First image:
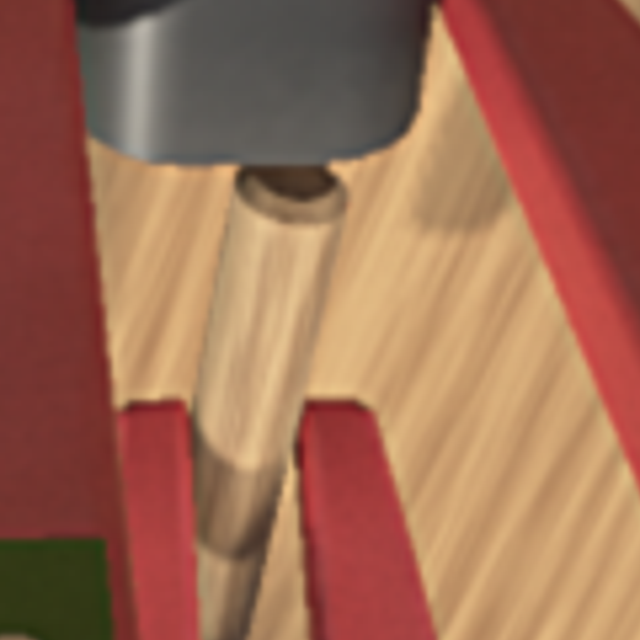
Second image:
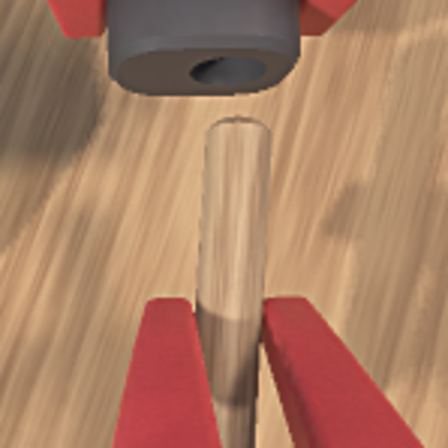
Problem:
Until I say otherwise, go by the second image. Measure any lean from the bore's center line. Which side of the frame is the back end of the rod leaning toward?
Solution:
Left

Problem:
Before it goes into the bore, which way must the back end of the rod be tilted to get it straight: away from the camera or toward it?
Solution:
The back end must be tilted 1.6° away from the camera.

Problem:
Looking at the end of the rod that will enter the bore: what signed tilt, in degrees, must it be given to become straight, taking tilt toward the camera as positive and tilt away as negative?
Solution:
1.6°

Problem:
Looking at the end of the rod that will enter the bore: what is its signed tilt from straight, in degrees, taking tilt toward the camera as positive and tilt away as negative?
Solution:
-1.6°

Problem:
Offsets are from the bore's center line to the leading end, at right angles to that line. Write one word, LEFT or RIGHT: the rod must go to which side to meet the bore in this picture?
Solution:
LEFT

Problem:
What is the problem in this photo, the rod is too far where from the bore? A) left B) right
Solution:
B
